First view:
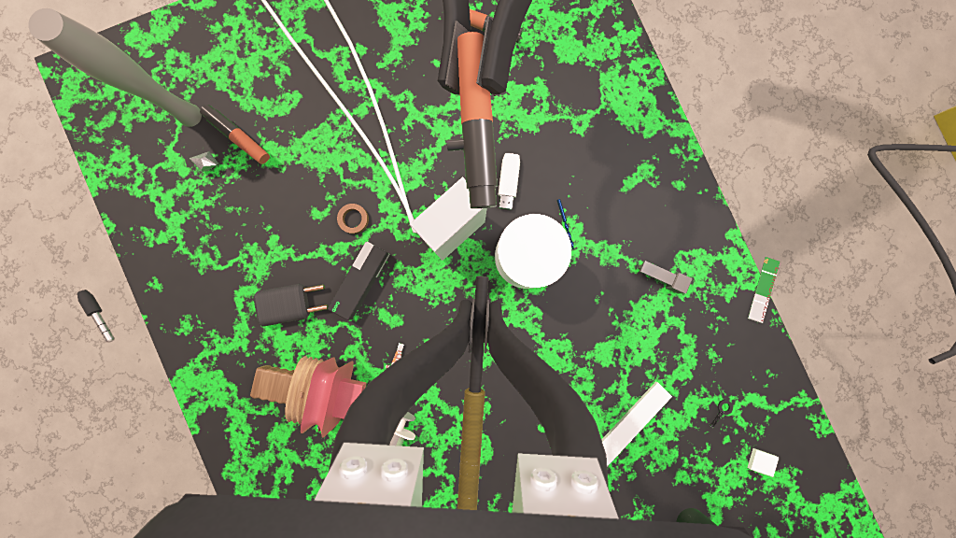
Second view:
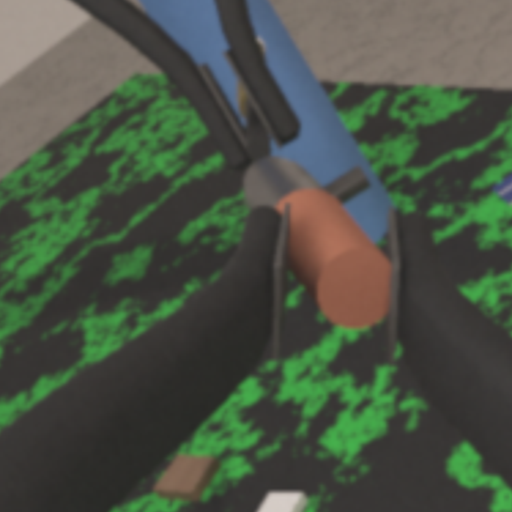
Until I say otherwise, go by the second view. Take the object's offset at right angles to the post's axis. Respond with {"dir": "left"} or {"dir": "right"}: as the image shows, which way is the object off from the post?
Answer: {"dir": "right"}
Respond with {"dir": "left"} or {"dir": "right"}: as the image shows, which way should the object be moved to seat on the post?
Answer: {"dir": "left"}
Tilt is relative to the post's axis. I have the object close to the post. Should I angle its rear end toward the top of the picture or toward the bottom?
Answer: Bottom
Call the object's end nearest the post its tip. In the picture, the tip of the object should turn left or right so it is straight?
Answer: right
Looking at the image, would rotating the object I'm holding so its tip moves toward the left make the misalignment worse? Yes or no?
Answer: Yes
